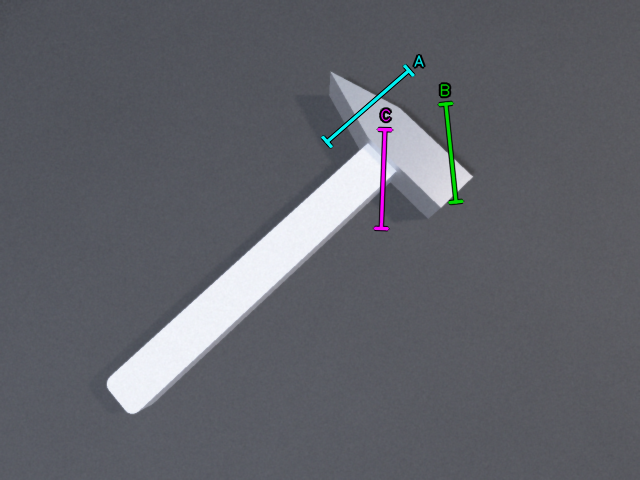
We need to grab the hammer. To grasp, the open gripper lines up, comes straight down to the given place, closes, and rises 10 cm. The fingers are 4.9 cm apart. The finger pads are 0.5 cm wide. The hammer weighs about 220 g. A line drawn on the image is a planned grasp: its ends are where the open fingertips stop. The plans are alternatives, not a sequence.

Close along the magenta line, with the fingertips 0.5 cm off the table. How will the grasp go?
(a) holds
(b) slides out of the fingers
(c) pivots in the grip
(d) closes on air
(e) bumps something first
e

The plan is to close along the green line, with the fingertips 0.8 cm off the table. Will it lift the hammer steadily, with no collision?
No.
